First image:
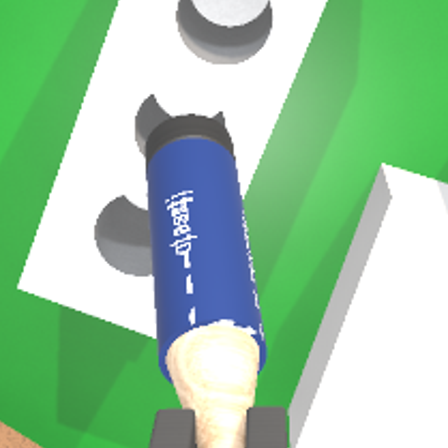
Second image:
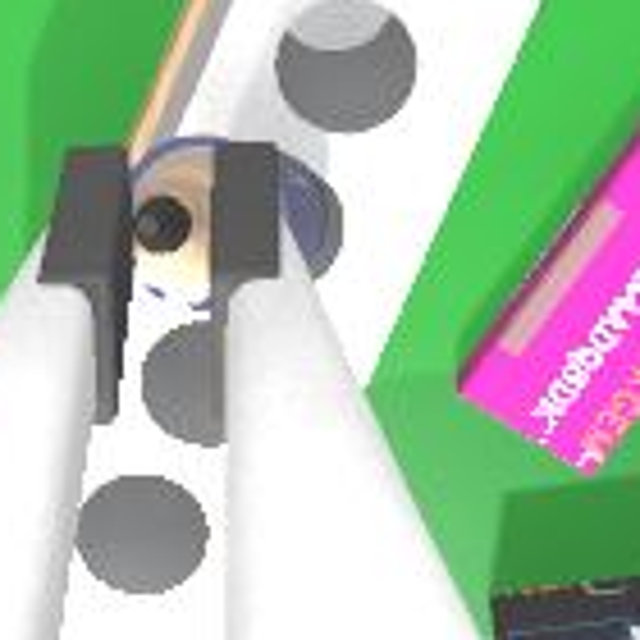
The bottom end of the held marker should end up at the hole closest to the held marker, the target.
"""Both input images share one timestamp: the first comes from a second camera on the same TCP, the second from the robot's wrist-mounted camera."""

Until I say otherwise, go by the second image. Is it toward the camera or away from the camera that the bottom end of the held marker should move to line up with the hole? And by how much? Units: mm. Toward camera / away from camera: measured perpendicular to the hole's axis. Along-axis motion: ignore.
2.9 mm away
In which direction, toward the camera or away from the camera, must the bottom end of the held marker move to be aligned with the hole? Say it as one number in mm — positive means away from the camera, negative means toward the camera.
+2.9
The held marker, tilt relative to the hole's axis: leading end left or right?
right
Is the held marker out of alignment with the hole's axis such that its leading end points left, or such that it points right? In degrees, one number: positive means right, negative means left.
+6
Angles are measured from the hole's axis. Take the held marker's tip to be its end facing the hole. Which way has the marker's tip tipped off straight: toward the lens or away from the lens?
Away from the lens, by 20°.
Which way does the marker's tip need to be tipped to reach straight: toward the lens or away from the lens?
Toward the lens, by 20°.
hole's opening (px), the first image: (180, 130)
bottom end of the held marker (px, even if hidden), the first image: (188, 148)
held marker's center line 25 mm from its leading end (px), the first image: (197, 225)
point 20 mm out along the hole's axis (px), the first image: (173, 158)
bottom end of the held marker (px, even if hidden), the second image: (262, 216)
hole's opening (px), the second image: (275, 227)
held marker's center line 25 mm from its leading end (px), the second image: (239, 218)
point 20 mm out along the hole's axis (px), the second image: (277, 283)
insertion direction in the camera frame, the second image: [0.01, -0.20, 0.98]
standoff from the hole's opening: 3.1 mm
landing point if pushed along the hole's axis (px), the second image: (262, 208)
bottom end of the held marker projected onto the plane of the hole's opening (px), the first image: (189, 143)
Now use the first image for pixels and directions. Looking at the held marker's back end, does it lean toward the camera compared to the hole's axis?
no
